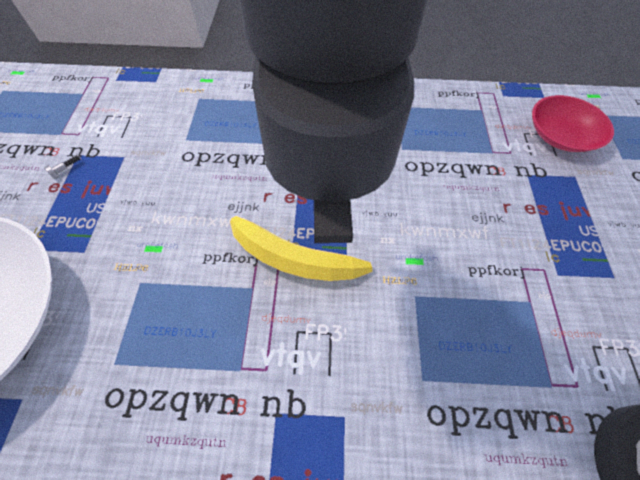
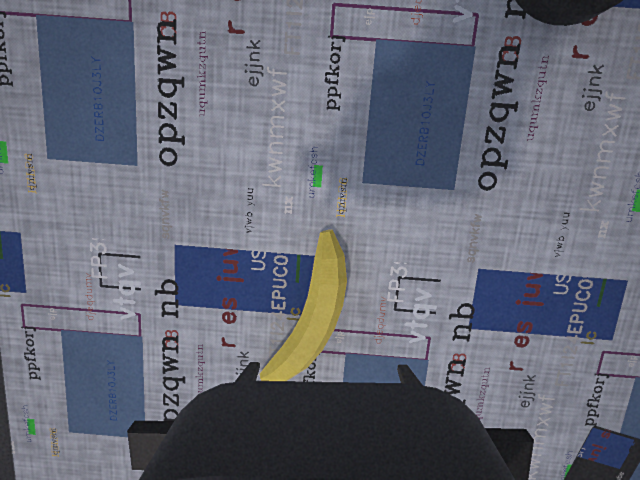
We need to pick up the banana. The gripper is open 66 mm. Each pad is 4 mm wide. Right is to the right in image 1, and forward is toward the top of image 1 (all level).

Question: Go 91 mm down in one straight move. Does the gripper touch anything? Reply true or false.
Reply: false
